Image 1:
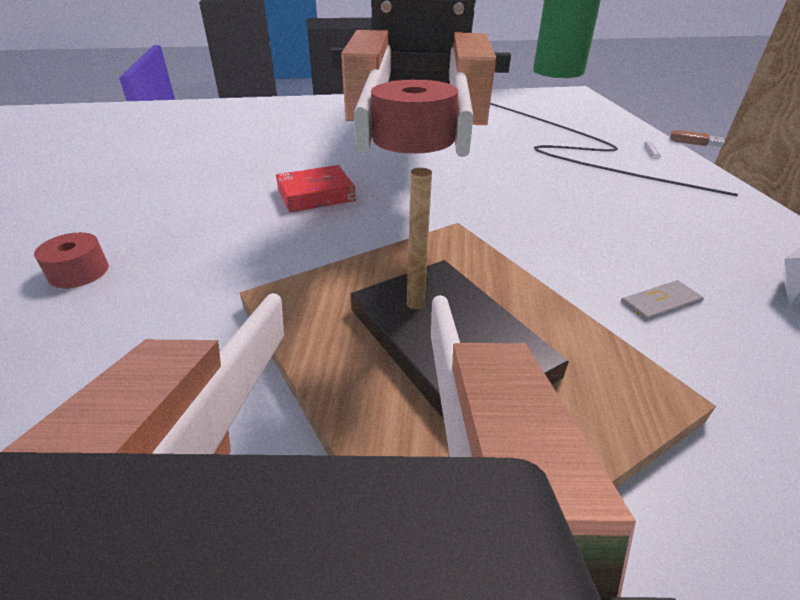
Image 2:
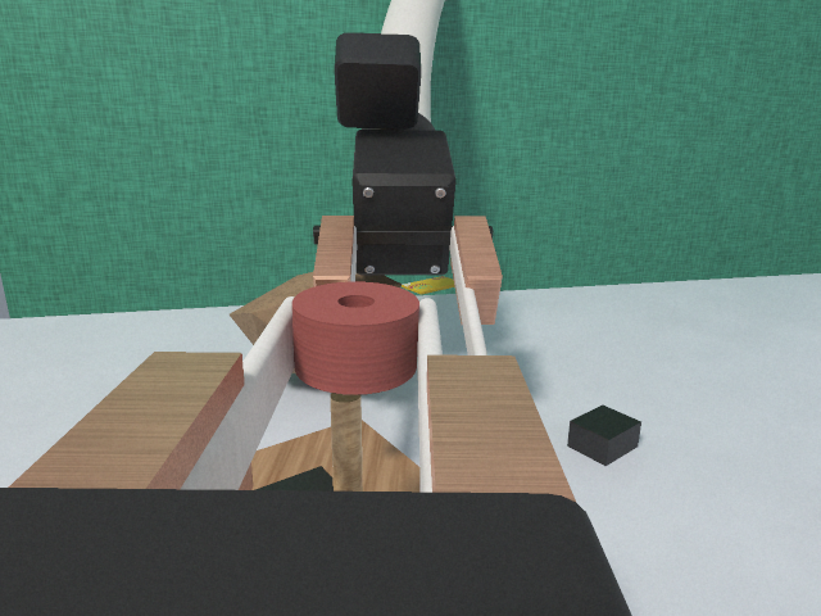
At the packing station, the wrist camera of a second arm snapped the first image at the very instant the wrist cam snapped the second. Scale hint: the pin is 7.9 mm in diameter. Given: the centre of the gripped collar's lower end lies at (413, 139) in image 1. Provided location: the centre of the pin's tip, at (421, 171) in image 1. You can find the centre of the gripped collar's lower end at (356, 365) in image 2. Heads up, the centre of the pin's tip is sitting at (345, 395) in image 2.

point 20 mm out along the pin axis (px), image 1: (423, 115)
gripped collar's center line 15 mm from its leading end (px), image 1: (414, 95)
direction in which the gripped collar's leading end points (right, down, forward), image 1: [0.01, 0.80, 0.60]
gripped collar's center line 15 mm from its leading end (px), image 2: (356, 307)
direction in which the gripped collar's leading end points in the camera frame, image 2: [-0.04, 0.94, 0.34]
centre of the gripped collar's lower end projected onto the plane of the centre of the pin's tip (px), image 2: (356, 403)
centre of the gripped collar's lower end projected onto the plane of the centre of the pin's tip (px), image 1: (412, 166)

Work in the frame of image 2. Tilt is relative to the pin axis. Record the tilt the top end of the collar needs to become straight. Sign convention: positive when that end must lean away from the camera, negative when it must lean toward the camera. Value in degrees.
2°

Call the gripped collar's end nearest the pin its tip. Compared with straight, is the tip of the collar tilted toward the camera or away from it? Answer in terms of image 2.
The tip is tilted 2° away from the camera.

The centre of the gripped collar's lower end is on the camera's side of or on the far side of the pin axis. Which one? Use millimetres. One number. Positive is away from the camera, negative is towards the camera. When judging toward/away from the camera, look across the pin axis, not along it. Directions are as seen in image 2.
-4.7

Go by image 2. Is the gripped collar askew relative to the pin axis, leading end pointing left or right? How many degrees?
left, 1 degree

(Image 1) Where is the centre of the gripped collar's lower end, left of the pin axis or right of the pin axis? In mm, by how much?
left, 3.2 mm

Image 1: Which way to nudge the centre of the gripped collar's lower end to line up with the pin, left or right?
right
